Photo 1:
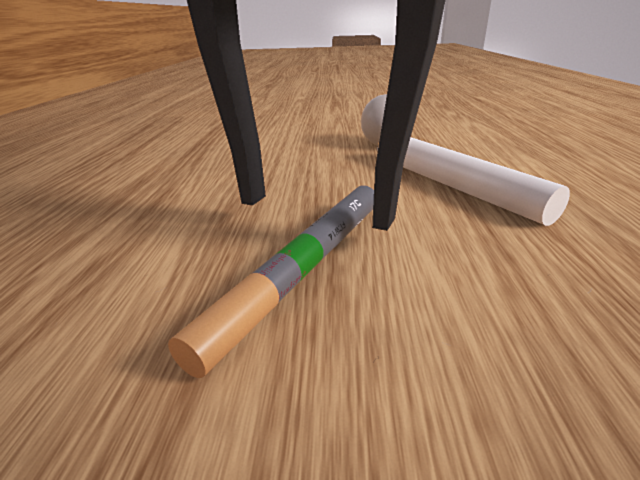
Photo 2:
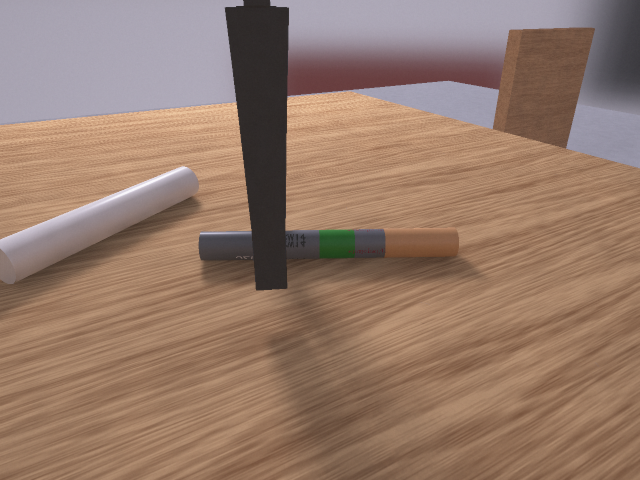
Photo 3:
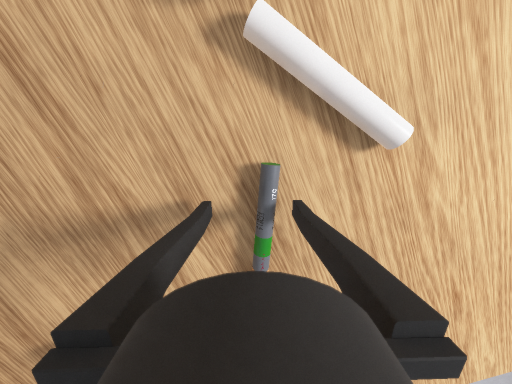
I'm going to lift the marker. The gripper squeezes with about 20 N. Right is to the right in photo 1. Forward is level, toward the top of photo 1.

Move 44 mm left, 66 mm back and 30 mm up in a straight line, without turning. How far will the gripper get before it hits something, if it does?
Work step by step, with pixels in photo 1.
Path of the gripper's tip: [314, 210] to [179, 219]
Height above the table: 14 mm to 43 mm
Nothing is in the way.
Answer: All the way
